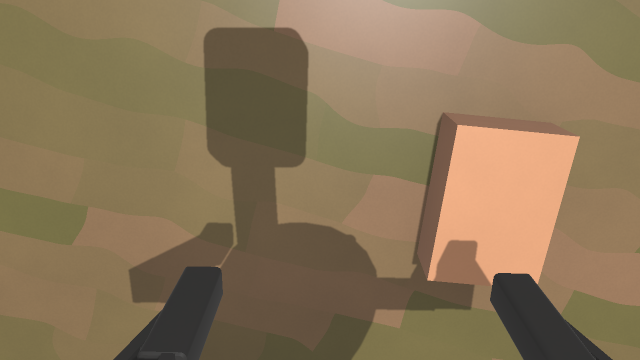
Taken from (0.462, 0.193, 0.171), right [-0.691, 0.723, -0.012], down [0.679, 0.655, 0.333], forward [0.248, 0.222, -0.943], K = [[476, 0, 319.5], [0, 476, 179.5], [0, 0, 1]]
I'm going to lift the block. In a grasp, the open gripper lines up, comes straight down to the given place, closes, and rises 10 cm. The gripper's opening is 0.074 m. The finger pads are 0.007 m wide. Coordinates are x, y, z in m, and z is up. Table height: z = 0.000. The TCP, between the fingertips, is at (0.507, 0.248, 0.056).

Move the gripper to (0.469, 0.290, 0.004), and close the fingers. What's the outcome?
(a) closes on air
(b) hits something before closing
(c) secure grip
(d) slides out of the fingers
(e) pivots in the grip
c
